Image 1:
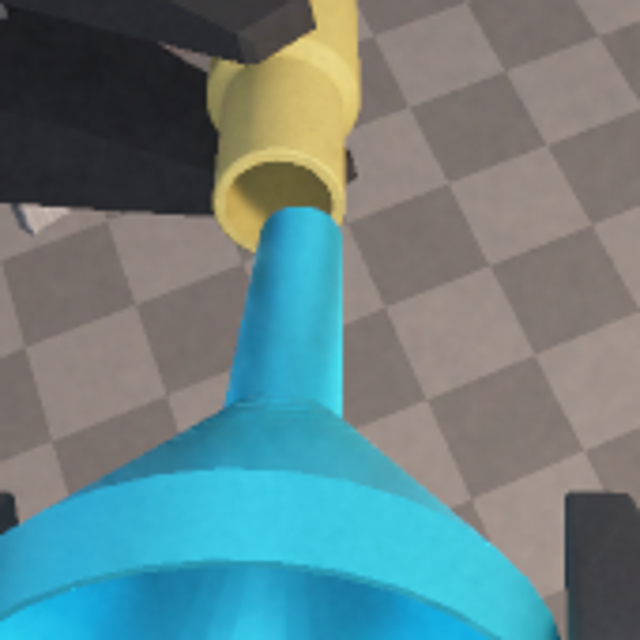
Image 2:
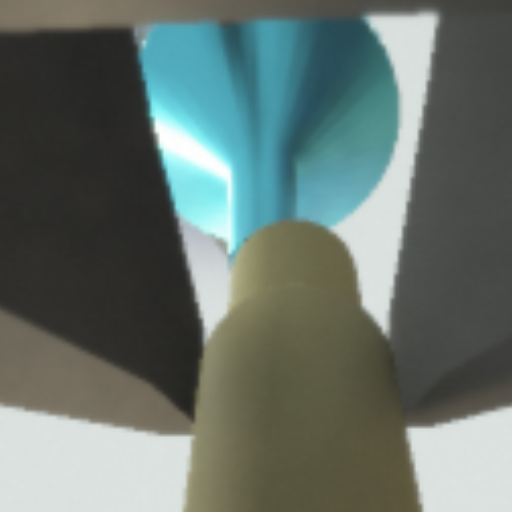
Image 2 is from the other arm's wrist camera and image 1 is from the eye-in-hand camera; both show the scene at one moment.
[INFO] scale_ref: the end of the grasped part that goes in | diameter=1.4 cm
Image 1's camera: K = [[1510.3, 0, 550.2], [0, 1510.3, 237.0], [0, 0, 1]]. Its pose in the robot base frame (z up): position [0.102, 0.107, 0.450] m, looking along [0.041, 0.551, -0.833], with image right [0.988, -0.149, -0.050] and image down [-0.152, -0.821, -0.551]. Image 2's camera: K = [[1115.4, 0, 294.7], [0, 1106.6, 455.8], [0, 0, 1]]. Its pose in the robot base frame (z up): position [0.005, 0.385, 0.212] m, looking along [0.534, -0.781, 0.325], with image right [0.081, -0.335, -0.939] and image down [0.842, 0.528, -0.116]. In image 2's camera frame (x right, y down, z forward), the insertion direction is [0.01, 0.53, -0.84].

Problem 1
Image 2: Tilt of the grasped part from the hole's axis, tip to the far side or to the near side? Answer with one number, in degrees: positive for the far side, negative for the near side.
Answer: 3
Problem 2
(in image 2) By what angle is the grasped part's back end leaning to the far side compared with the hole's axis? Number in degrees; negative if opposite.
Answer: -3
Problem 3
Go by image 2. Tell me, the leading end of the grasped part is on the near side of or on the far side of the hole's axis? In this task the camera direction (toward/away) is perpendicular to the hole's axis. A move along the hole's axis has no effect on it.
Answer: far side
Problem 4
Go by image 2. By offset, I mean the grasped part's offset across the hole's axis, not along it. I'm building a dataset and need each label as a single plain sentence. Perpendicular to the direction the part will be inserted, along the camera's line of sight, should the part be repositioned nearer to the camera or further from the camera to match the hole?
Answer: It should be repositioned nearer to the camera.
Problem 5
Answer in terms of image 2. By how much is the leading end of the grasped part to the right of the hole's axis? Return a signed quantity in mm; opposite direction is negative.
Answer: -5.0
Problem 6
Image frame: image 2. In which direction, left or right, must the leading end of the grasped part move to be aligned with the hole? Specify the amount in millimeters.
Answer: right, 5.0 mm
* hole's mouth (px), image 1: [279, 205]
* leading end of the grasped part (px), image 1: [301, 240]
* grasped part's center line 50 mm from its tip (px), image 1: [272, 510]
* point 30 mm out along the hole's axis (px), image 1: [273, 334]
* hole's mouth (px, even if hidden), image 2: [294, 278]
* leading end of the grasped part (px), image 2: [262, 264]
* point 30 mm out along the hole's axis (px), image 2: [291, 210]
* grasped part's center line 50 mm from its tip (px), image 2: [264, 158]
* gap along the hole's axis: 17.4 mm
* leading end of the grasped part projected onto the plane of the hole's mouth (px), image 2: [261, 308]
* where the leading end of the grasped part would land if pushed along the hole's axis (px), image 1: [302, 170]
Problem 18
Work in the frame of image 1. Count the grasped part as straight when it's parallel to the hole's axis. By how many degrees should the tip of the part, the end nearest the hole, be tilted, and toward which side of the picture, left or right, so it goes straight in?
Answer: 3° to the left
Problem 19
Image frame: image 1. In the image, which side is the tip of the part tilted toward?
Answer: Right
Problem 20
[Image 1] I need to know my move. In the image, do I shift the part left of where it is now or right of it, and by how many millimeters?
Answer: Left of it, 3.2 mm
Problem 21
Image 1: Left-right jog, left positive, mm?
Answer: 3.2 mm
